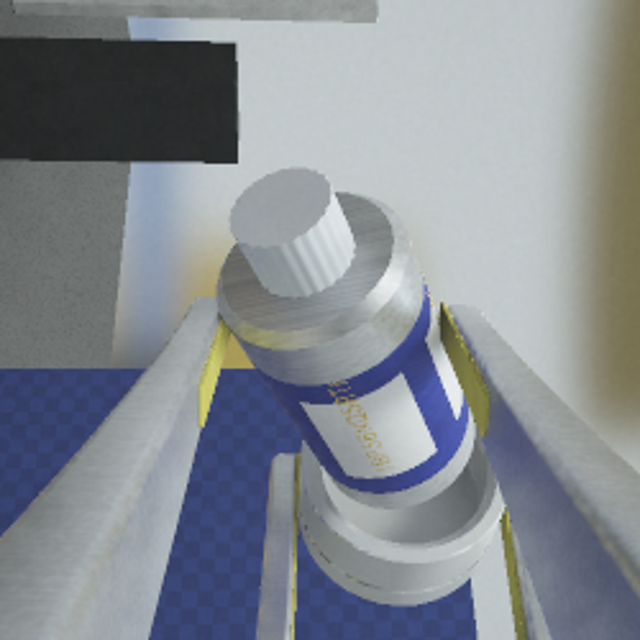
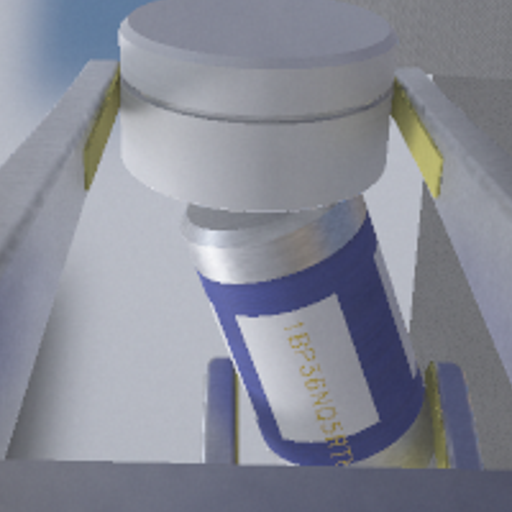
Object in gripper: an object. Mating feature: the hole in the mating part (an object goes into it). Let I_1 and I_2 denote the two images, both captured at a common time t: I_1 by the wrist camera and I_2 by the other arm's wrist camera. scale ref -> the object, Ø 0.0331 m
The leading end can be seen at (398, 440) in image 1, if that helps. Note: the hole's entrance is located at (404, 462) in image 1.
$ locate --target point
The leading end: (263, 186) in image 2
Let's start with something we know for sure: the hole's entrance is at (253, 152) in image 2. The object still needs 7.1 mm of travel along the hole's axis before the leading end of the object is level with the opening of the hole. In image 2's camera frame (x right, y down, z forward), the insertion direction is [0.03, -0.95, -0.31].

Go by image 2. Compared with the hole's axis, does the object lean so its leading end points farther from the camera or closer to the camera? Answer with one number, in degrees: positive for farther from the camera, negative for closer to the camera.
1
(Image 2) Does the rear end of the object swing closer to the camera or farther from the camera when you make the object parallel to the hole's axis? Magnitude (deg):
farther, 1 degree
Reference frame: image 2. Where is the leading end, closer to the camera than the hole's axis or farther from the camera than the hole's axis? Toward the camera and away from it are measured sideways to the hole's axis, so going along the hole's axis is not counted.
farther
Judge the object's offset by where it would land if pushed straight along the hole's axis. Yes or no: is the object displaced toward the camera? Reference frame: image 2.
No
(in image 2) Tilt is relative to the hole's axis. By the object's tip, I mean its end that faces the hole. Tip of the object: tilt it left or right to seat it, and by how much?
Right by 20°
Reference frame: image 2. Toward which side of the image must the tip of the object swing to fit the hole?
Right
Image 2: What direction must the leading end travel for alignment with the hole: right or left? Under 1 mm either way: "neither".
left
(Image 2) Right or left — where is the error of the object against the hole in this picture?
Right
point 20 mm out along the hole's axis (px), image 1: (415, 410)
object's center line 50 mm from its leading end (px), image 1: (326, 297)
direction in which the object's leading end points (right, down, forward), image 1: [0.33, 0.60, 0.73]
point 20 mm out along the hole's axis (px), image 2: (249, 252)
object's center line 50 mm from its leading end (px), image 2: (342, 408)
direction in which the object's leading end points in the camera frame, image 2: [-0.32, -0.91, -0.27]
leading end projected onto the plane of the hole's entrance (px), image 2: (264, 150)
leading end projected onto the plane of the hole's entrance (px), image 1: (395, 457)
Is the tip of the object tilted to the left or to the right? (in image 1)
The tip is tilted to the right.
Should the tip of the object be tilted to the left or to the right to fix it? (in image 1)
The tip should be tilted to the left.
